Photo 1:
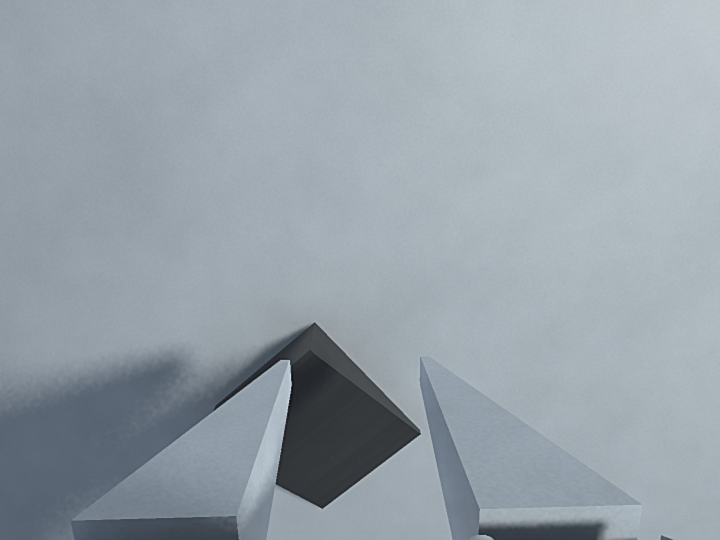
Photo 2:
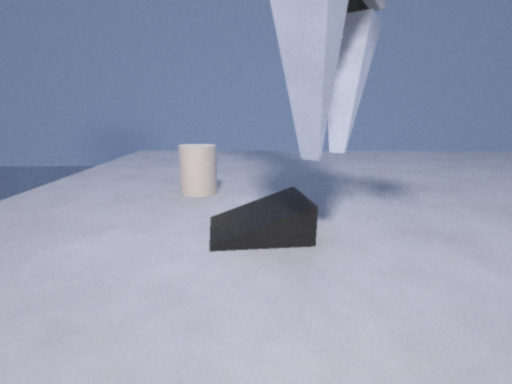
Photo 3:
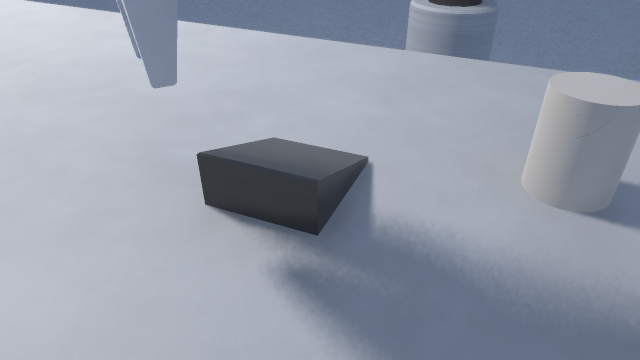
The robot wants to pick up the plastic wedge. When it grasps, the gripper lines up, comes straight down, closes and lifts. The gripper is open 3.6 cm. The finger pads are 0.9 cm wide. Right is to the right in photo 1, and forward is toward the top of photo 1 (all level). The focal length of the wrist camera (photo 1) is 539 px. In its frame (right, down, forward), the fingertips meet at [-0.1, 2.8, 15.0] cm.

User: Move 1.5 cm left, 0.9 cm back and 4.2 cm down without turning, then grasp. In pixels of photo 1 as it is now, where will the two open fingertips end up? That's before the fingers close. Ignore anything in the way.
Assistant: [261, 342] and [362, 340]

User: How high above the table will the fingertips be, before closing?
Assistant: 1.5 cm

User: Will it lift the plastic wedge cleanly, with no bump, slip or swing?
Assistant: No.
